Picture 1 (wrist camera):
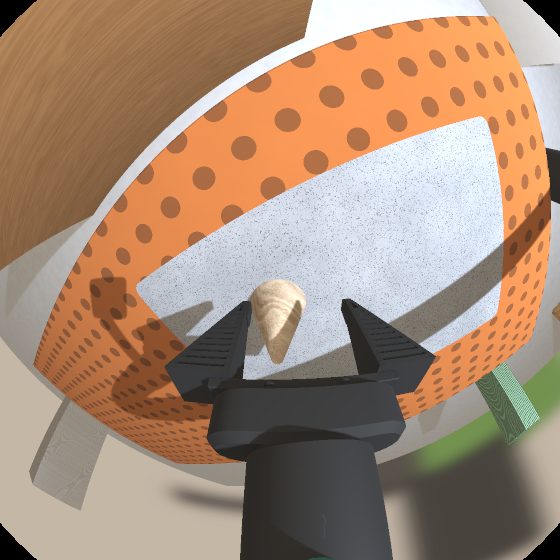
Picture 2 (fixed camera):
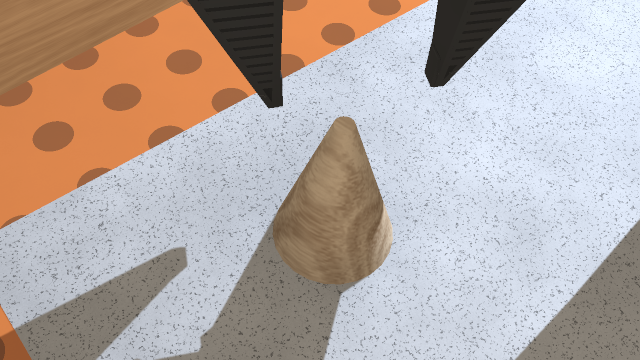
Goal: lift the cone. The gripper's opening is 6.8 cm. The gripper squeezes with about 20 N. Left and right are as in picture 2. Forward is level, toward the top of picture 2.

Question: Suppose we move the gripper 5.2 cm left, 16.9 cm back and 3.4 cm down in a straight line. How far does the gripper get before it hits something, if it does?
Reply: All the way
